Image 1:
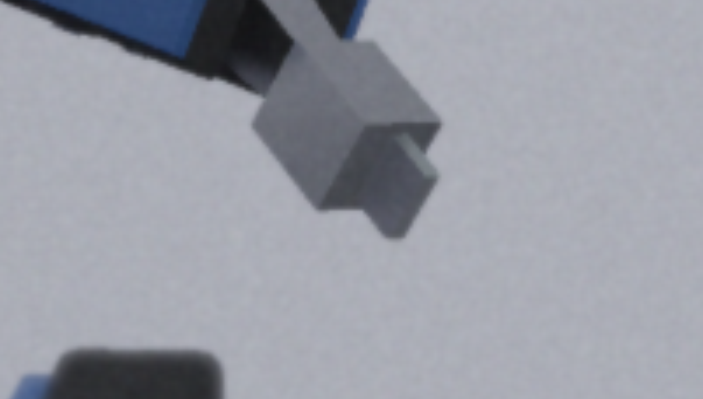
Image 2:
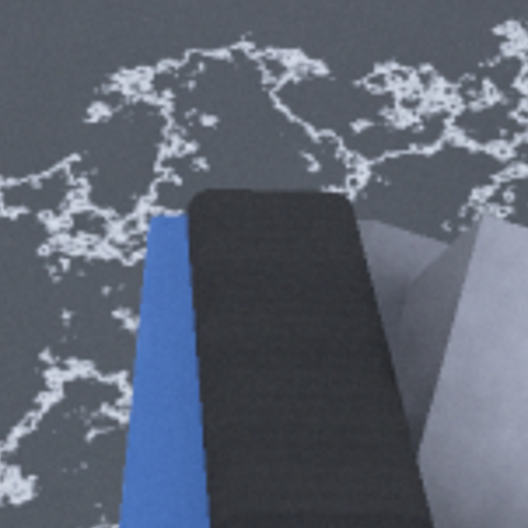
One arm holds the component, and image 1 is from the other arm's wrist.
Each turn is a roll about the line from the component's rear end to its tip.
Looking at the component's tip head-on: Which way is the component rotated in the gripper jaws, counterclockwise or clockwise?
Counterclockwise
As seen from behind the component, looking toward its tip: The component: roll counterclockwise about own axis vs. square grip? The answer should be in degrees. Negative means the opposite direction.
-16
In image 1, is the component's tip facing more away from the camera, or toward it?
Toward
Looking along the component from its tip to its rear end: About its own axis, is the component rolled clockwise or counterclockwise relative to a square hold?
Counterclockwise
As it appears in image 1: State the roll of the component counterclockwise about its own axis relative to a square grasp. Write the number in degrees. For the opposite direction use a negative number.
+16
